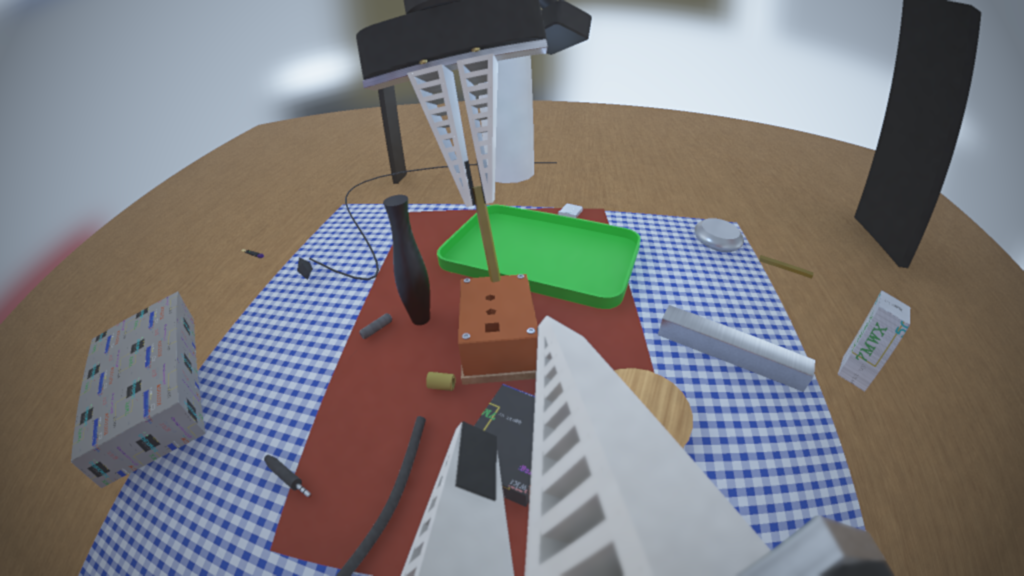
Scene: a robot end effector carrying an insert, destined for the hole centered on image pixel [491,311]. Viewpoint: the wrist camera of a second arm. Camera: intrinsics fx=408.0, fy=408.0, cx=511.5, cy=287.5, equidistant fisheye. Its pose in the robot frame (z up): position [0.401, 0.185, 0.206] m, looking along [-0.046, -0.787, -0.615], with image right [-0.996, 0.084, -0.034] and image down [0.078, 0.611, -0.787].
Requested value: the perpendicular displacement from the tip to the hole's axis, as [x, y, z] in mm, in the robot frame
[5.2, 5.6, 0.4]
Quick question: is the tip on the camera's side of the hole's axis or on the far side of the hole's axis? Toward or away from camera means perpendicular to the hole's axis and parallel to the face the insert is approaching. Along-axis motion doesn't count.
Far side
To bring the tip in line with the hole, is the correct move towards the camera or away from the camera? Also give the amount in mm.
Towards, 5.6 mm
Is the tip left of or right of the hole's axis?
Right
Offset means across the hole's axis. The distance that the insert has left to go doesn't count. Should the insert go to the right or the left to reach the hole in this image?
The left
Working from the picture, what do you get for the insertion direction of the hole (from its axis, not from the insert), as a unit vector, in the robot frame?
[0.00, 0.08, -1.00]
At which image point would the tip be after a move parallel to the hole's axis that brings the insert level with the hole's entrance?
(497, 306)
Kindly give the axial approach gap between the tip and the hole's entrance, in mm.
23.2 mm
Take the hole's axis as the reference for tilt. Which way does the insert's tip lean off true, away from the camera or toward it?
Toward
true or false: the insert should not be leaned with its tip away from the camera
false
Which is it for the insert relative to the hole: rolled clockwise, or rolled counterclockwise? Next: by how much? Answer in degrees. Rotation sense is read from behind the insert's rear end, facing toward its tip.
Unclear from this view: probably between 14° clockwise and 25° counterclockwise. I'd look again from closer, or from another side.
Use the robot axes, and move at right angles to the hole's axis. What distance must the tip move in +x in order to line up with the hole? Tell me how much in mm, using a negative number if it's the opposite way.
+5.2
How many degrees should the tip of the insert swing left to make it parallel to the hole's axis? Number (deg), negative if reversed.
+7
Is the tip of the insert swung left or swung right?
It's swung right.
